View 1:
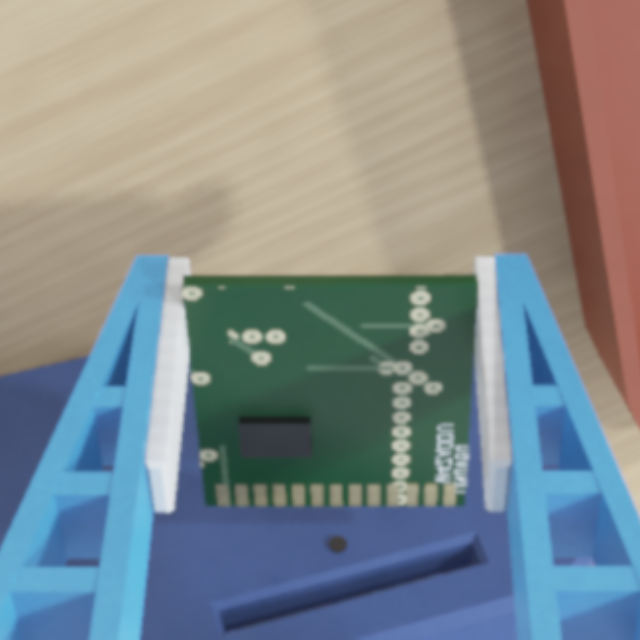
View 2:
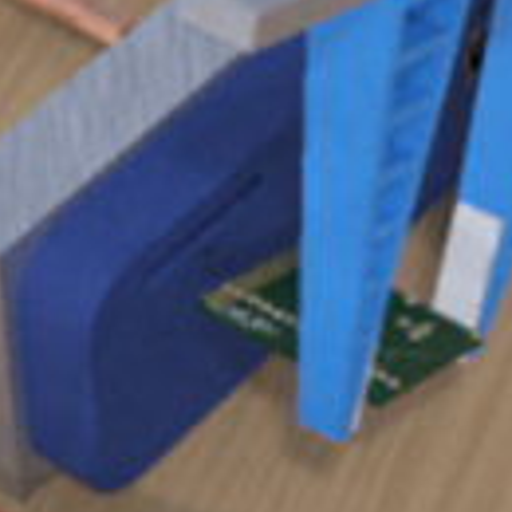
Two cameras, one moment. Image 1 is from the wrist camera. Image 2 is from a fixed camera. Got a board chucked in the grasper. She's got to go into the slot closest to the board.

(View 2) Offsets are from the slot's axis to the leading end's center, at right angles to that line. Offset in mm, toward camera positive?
-4 mm
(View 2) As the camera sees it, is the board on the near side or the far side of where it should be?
the far side
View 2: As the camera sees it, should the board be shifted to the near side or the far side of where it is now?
the near side
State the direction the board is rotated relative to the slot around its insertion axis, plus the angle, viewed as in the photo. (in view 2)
clockwise, 17°
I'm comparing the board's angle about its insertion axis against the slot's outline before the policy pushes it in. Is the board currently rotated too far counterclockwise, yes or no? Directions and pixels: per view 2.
No.
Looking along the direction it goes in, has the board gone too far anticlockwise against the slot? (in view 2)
No
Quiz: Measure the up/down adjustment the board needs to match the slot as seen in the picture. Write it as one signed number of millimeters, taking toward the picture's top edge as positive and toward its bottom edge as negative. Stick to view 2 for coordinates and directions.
+3 mm
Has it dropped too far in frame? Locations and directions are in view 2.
Yes
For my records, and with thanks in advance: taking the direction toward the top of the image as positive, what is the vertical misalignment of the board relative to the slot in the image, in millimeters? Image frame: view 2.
-3 mm
